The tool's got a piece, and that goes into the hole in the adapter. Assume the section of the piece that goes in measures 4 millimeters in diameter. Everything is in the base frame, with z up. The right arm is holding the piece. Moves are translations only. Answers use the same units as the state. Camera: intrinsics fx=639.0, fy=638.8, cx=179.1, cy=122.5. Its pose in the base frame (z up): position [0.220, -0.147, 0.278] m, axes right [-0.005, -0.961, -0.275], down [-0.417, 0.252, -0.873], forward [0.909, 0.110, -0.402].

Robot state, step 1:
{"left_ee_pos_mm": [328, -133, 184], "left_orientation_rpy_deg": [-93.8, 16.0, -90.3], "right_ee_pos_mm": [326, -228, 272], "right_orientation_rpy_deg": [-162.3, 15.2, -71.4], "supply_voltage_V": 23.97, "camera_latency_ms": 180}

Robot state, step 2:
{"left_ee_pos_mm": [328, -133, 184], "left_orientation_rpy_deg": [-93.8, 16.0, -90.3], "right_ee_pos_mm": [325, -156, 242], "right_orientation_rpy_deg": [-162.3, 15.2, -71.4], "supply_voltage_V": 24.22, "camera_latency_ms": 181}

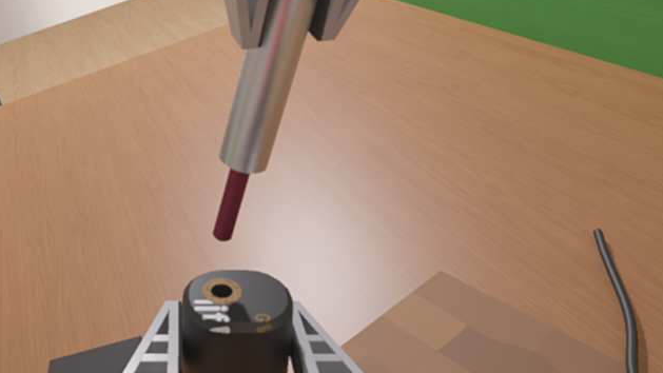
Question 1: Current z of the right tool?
242 mm
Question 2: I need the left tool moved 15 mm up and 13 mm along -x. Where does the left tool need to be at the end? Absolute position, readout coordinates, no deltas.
[315, -133, 199]
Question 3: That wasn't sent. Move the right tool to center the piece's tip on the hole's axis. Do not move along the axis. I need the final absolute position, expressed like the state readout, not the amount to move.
[318, -156, 242]
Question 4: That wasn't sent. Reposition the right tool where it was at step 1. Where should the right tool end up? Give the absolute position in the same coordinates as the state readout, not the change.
[326, -228, 272]
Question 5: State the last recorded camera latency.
181 ms
